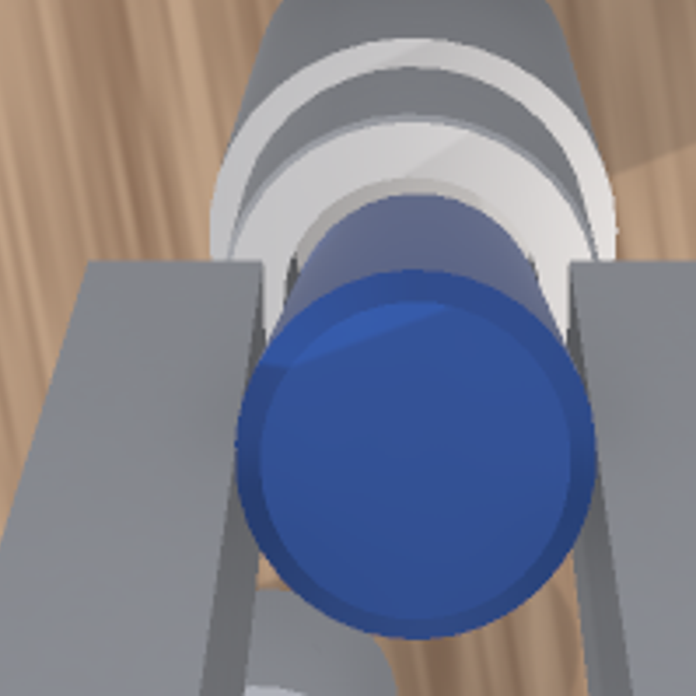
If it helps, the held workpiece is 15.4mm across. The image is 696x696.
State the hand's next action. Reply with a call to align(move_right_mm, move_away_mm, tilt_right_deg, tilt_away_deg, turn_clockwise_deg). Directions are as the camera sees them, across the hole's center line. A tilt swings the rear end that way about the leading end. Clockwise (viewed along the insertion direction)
align(-0.3, 0.0, 0, 13, 0)
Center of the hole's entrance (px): (412, 301)
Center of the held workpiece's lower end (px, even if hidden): (417, 317)
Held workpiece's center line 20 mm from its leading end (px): (416, 376)
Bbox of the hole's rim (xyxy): [284, 177, 540, 421]
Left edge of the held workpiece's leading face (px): (312, 317)
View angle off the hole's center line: 21°
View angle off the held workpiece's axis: 9°
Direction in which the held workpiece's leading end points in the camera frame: [0.00, 0.08, 1.00]
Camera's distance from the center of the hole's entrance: 12.7 cm
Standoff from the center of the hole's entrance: 2.8 mm
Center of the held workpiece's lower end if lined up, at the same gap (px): (412, 318)
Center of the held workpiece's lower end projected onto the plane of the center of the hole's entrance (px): (417, 300)
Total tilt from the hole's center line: 13°
